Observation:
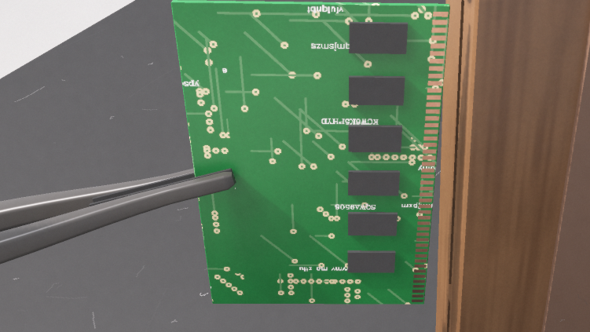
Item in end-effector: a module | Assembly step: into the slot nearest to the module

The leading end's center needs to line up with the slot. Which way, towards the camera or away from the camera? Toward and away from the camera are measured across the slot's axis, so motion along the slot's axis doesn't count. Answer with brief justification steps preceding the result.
Leading end at (435, 174), slot at (455, 162)
Gap along the axis ≈ 7.9 mm
Pushed straight in, it lands at (462, 170)
Its miss has a component of 6.3 px towards the camera
Scale that way ≈ 0.92 px/mm
Offset = 6.3 / 0.92 = 6.8 mm
Answer: away
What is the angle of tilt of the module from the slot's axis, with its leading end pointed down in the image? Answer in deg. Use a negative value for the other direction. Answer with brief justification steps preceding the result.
Leading end at (435, 174)
50 mm back along its center line: (254, 172)
If it were straight, that would be at (254, 198)
The difference has a component of 25.6 px up in the image
At about 3.68 px/mm, that's 25.6 / 3.68 = 7.0 mm
Its back end leans asin(7.0 / 50) = 8° that way, so its leading end points down in the image
Answer: 8
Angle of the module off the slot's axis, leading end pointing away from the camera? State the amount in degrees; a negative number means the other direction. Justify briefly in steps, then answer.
If it were straight, the module would be seen about 77° from end-on
It's seen about 83° from end-on
Its back end leans 83 - 77 = 6° away from the camera, so its leading end points towards the camera
Answer: -6
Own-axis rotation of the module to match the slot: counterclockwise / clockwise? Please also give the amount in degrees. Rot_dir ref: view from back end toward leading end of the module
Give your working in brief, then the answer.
Across its leading end, its midline runs from (424, 296) to (449, 14)
Matched to the slot, that would run from (424, 294) to (449, 16)
So it's rolled about 1° counterclockwise
Answer: 1° clockwise
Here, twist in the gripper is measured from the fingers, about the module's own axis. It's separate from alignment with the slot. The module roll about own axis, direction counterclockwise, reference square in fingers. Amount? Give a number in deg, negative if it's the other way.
-9
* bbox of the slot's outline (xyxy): [449, 4, 464, 285]
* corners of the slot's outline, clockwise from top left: (461, 4), (464, 7), (451, 285), (449, 280)
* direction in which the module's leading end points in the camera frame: [1.00, 0.01, 0.02]
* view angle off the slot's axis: 75°
